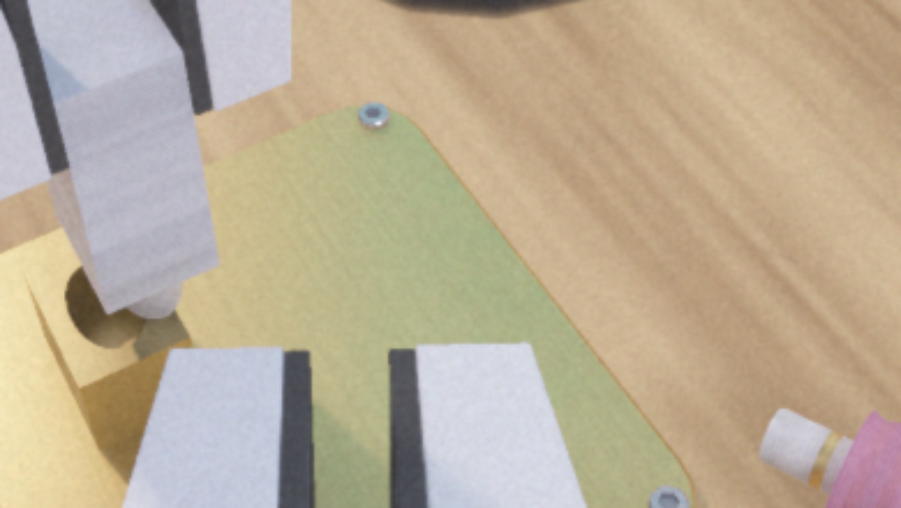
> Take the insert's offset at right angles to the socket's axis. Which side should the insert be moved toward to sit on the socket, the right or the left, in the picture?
left

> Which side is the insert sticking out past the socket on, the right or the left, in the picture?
right

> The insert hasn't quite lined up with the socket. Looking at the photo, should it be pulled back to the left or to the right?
It should be pulled back to the left.

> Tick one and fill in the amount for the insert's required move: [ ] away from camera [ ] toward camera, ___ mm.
Toward camera, 1.6 mm

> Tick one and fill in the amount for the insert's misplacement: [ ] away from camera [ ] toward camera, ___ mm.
Away from camera, 1.6 mm
